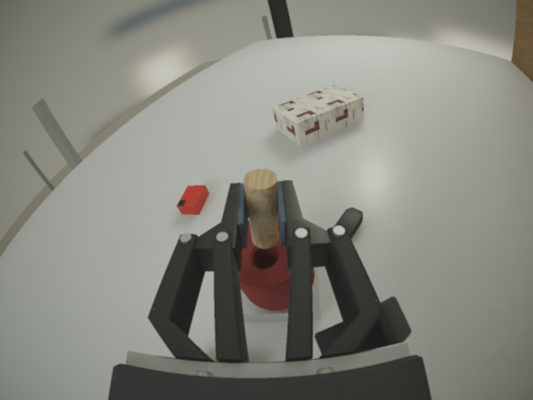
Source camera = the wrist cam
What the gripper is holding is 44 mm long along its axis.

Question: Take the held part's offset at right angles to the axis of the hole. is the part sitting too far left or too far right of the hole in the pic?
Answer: too far right
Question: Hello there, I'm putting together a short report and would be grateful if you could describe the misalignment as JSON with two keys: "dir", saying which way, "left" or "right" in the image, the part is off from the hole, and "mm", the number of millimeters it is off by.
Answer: {"dir": "right", "mm": 4.5}
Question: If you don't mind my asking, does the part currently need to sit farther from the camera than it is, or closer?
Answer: closer
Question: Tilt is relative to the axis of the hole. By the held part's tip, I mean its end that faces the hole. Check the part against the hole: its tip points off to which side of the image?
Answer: Left
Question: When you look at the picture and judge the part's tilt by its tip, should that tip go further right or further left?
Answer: The tip should go further right.
